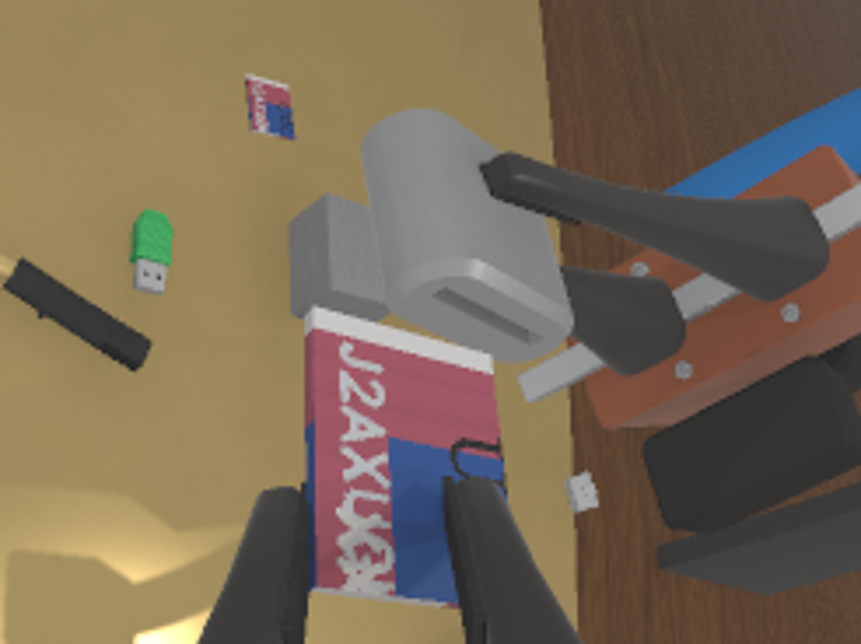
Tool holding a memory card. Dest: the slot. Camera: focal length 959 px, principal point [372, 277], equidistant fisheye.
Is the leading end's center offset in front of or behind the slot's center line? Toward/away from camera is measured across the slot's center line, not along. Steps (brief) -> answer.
Leading end at [401, 334], slot at [491, 318]
Gap along the axis ≈ 15.0 mm
Pushed straight in, it lands at [383, 232]
Its miss has a component of 105.6 px toward the viewer
Scale that way ≈ 4.03 px/mm
Offset = 105.6 / 4.03 = 26.2 mm
Answer: In front
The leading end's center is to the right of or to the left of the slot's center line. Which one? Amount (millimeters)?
Left, 11.8 mm
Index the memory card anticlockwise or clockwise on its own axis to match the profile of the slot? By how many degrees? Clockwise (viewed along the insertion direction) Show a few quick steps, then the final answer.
Across its leading end, its midline runs from [309, 309] to [485, 357]
Matched to the slot, that would run from [327, 294] to [466, 369]
So it's rolled about 17° anticlockwise
Answer: Clockwise, 17°
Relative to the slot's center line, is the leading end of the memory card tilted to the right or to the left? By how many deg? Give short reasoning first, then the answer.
Leading end at [401, 334]
30 mm back along its center line: [417, 583]
If it were straight, that would be at [444, 582]
The difference has a component of 25.5 px to the left
At about 9.81 px/mm, that's 25.5 / 9.81 = 2.6 mm
Its back end leans asin(2.6 / 30) = 5° that way, so its leading end points to the right
Answer: Right, 5°
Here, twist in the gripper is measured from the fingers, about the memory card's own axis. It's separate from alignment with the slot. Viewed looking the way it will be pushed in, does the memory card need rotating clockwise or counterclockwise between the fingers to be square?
counterclockwise
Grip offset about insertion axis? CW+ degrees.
+31°
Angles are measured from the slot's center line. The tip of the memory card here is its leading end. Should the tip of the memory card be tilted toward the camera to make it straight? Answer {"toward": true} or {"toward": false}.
{"toward": true}
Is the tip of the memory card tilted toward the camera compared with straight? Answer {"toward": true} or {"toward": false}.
{"toward": false}
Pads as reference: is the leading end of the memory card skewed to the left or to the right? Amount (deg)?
0°
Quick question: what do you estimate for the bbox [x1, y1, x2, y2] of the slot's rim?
[430, 287, 544, 345]
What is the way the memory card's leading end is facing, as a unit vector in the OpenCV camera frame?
[-0.04, -0.81, 0.58]
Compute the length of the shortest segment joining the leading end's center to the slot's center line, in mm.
28.7 mm
